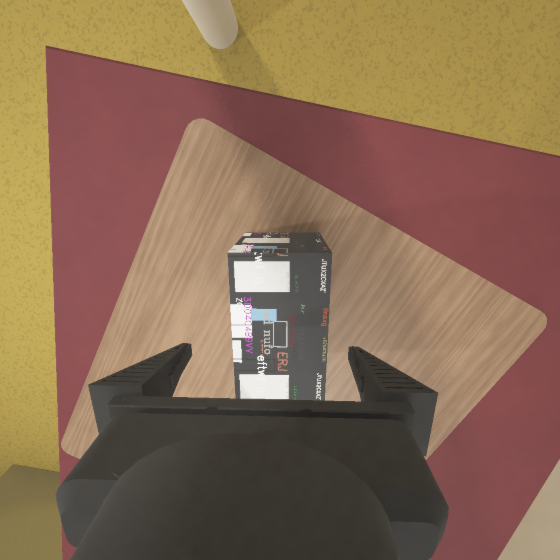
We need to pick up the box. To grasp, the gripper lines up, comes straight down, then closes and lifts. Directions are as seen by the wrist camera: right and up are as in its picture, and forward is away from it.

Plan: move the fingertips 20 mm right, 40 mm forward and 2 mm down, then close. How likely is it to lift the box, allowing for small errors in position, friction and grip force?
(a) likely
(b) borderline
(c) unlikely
b

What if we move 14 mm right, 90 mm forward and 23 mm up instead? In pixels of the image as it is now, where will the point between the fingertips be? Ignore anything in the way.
(289, 298)

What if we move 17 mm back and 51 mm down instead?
(268, 462)

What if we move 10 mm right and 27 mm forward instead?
(287, 340)

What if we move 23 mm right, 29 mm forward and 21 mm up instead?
(306, 307)
